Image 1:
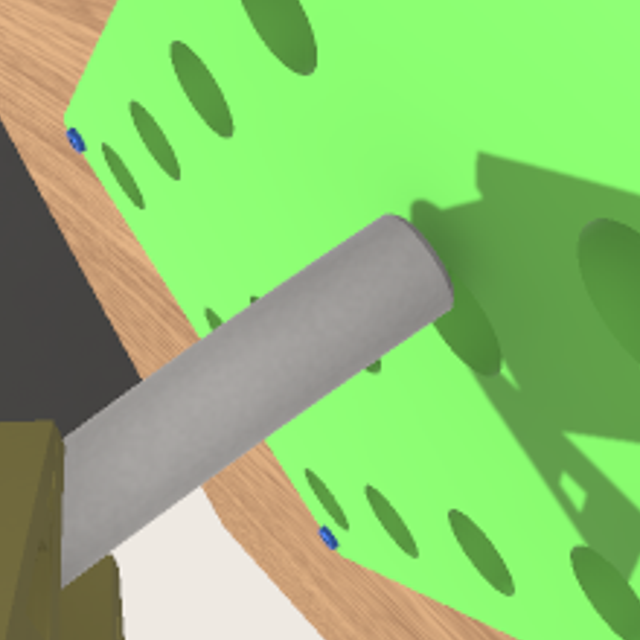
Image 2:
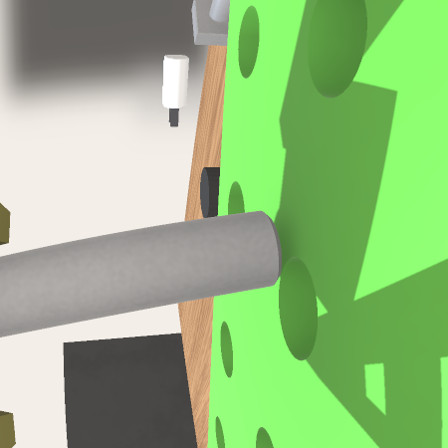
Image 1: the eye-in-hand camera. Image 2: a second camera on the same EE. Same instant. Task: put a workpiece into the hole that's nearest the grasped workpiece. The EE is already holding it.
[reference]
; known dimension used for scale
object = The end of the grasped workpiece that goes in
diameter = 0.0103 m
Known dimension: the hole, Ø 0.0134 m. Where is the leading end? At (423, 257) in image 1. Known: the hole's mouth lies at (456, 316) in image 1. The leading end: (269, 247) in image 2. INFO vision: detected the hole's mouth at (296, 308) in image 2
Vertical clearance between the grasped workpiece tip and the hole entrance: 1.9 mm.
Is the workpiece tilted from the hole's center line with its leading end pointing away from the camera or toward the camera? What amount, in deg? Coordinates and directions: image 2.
toward, 0.7 degrees
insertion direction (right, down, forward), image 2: [0.97, -0.08, 0.21]
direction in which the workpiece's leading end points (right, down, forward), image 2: [0.96, -0.19, 0.19]
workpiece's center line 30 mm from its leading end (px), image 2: (45, 287)
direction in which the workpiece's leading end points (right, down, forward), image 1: [0.81, -0.59, 0.05]
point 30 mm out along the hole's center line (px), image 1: (190, 495)
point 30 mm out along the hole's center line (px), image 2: (56, 328)
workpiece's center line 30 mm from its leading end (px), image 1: (142, 454)
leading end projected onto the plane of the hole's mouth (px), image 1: (440, 247)

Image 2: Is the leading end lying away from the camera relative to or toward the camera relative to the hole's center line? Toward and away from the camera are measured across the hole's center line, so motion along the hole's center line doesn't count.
away

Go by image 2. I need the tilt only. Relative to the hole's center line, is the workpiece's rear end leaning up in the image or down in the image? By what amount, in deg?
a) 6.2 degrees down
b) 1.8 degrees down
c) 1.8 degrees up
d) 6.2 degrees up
a
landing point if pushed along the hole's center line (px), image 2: (283, 247)

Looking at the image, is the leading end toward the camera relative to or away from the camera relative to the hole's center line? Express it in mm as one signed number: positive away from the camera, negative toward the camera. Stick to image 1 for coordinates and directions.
-6.4

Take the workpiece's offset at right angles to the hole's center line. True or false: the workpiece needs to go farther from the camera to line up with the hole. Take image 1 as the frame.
True
